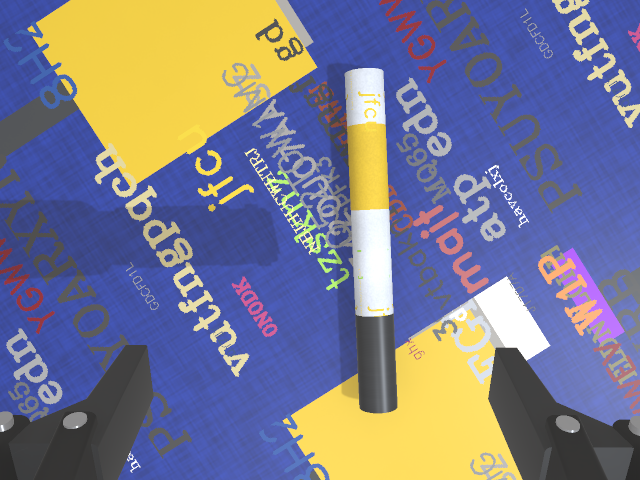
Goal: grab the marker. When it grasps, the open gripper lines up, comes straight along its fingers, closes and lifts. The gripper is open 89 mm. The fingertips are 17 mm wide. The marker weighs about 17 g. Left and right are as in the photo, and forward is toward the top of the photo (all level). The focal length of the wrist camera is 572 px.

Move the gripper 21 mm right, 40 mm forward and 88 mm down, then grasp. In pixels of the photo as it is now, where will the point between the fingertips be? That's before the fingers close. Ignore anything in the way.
(371, 217)

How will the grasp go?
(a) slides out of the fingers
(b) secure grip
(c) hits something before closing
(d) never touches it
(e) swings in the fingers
b

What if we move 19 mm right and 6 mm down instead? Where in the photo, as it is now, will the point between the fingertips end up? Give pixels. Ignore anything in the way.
(391, 366)

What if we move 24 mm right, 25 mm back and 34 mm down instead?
(394, 420)

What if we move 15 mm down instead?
(321, 359)
